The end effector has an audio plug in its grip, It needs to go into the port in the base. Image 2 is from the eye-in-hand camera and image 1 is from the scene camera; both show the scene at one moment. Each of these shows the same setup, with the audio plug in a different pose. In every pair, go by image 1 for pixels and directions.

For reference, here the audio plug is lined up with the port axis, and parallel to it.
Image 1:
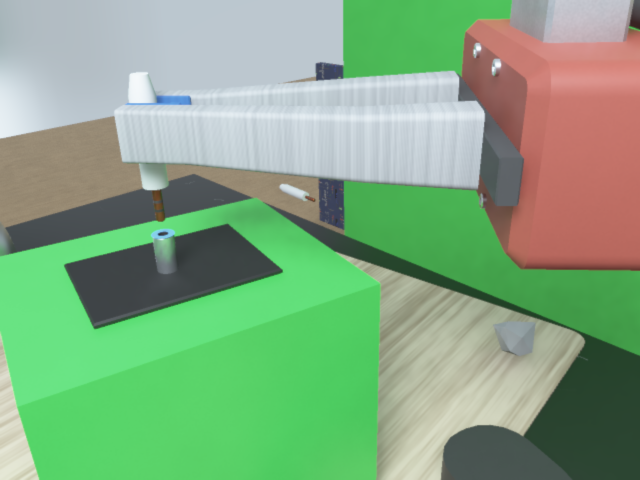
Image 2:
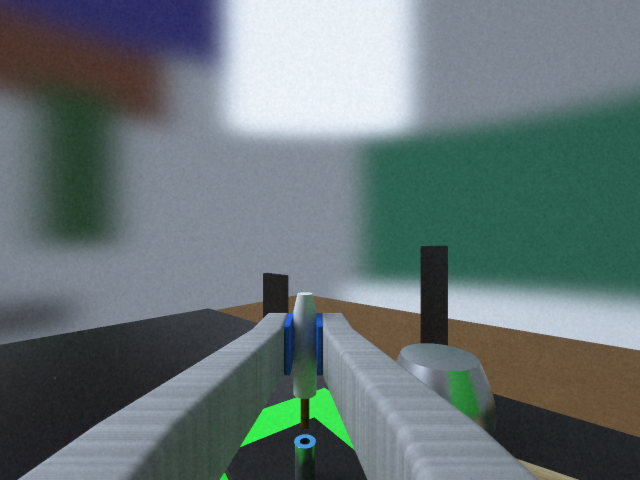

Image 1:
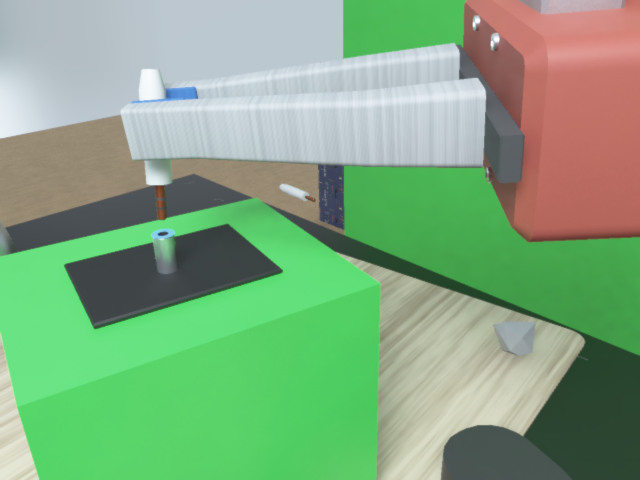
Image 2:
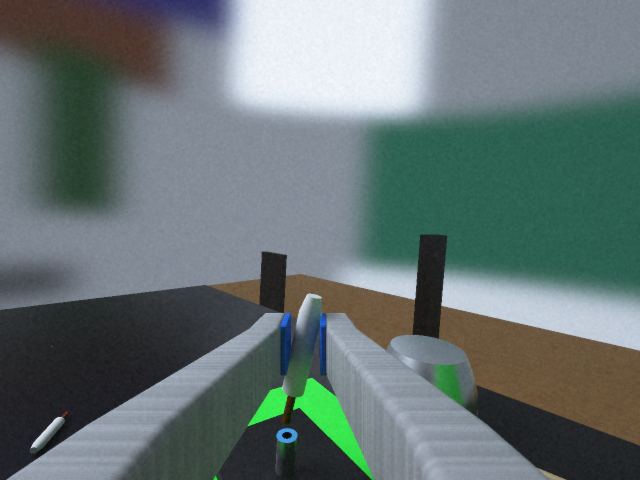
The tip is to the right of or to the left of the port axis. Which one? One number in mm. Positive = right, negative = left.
1

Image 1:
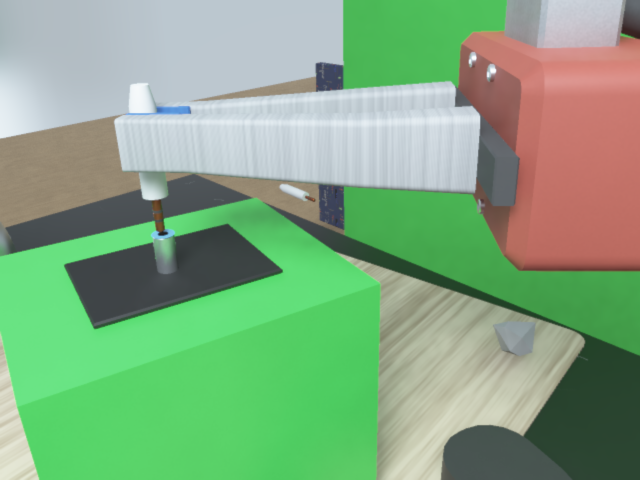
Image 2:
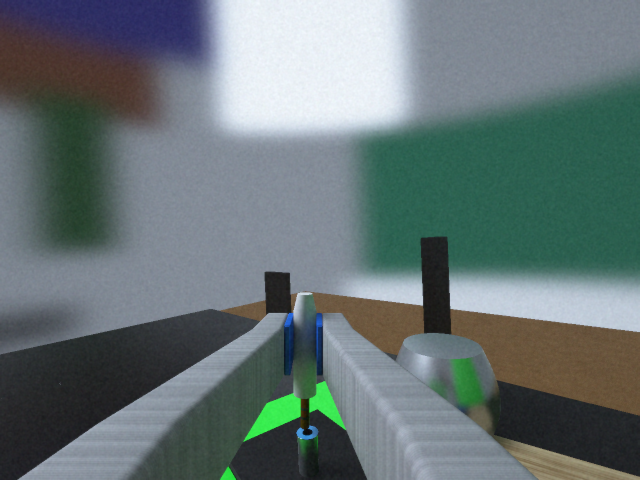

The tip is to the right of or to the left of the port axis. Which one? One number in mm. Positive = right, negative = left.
-1

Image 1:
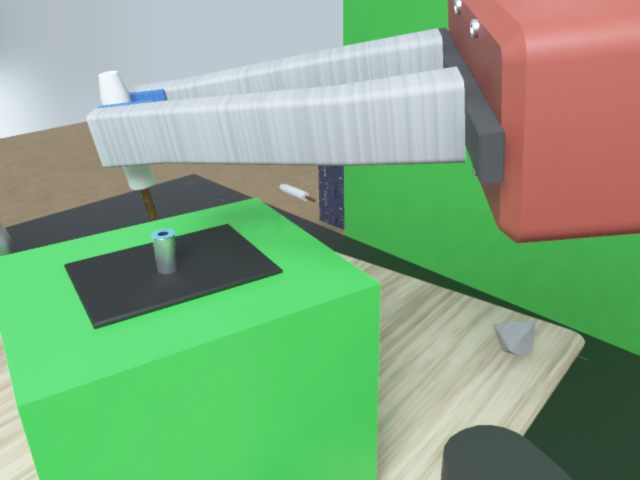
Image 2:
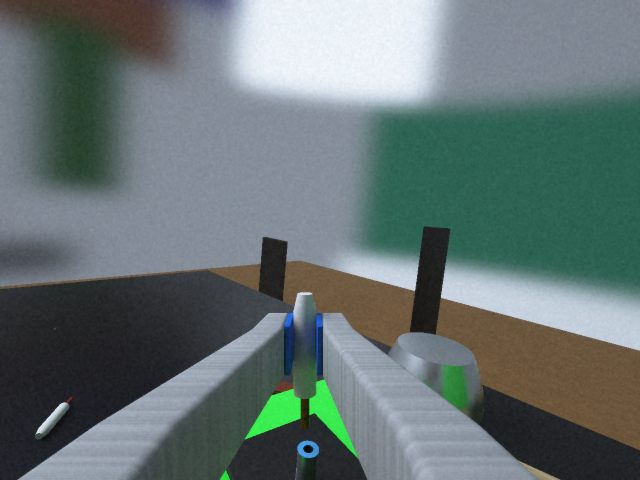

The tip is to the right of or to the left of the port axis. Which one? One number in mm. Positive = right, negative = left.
-3
